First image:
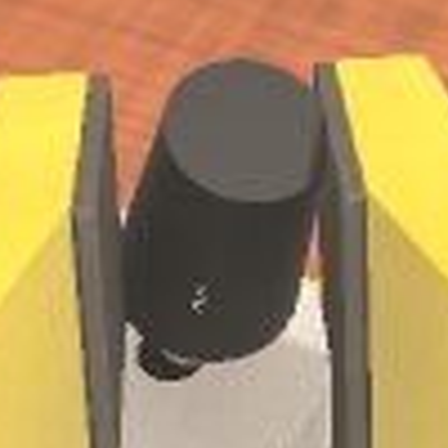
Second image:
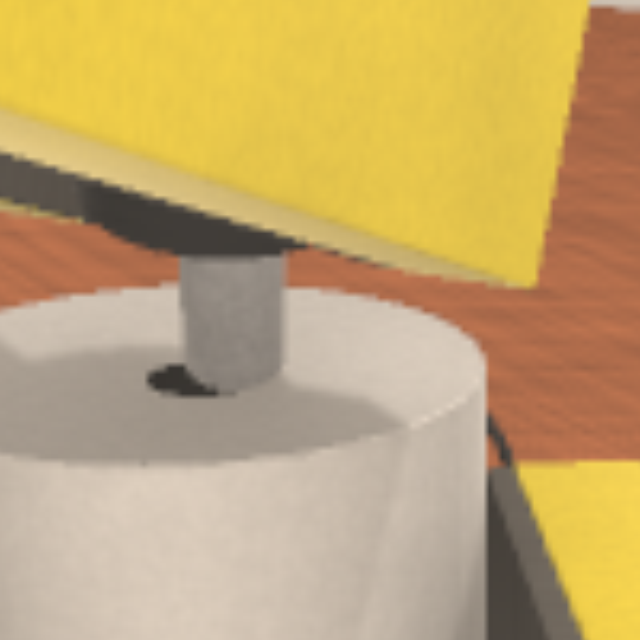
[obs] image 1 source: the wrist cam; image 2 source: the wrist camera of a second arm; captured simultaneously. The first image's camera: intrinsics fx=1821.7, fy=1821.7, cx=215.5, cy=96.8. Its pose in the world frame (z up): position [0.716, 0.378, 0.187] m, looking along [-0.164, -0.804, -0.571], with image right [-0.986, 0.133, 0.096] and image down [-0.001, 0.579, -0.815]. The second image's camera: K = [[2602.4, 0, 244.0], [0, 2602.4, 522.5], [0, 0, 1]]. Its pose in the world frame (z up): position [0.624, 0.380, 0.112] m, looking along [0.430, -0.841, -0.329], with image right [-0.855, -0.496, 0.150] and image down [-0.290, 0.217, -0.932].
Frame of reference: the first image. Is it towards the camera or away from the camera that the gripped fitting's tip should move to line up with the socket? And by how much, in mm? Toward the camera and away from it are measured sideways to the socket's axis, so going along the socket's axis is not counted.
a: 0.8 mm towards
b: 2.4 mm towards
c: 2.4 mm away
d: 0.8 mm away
a
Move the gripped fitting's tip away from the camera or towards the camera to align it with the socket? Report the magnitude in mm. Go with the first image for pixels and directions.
Towards, 0.8 mm
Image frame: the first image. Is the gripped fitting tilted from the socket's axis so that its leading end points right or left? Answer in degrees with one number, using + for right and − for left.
-10
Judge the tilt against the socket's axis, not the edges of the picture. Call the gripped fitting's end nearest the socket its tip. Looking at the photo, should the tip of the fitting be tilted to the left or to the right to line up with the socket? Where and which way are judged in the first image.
To the right.
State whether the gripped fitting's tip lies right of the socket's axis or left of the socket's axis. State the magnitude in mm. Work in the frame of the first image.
Right, 1.6 mm
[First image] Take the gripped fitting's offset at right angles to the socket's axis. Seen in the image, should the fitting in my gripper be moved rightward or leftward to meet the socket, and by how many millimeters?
Leftward, 1.6 mm
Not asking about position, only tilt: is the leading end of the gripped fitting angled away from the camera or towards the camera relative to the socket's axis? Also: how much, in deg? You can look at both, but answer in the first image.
Away, 13°
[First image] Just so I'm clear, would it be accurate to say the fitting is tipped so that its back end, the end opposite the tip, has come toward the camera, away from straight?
Yes
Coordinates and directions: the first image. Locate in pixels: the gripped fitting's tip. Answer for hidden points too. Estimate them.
[187, 338]
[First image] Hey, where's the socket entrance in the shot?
[171, 353]
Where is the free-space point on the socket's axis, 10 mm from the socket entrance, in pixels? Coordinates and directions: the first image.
[165, 281]
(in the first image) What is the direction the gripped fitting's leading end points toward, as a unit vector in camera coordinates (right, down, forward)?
[-0.15, 0.57, 0.81]
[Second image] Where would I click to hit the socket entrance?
[203, 378]
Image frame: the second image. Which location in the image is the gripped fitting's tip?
[233, 362]
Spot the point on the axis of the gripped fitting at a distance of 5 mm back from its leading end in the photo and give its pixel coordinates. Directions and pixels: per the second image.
[232, 287]
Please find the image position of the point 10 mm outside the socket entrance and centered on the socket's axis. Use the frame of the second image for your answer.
[196, 207]
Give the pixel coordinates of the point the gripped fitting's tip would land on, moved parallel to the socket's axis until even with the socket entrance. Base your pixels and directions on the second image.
[234, 378]
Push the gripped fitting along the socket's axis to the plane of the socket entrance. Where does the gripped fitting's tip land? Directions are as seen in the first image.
[187, 345]
